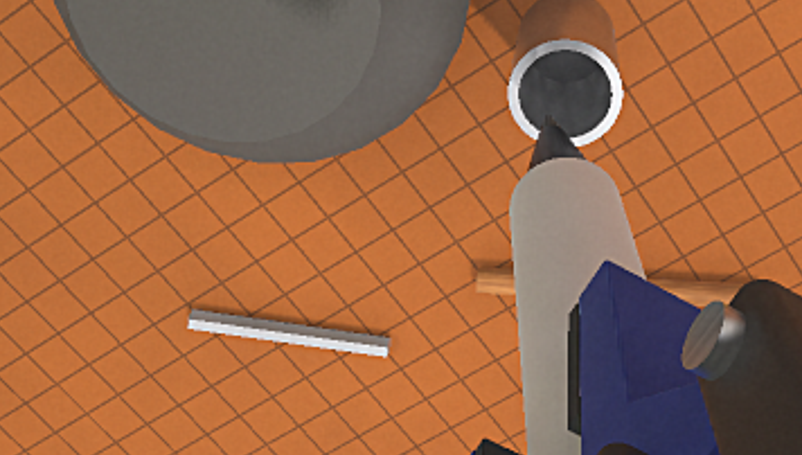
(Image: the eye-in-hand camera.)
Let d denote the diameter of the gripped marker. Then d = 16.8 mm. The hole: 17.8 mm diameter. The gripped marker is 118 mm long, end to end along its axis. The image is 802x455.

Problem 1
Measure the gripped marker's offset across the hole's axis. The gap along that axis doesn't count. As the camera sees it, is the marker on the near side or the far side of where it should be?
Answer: the far side

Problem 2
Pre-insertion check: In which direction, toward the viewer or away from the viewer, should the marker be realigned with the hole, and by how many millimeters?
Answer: Toward the viewer, 3 mm

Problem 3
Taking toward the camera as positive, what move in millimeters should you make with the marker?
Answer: 3 mm

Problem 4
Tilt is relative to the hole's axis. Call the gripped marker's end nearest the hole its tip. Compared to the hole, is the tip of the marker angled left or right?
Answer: Left.

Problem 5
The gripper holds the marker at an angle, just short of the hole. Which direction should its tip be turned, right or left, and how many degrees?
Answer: Right, 5 degrees

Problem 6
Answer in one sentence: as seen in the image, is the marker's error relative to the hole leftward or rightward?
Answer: Its error is leftward.

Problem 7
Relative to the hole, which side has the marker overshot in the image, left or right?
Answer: Left
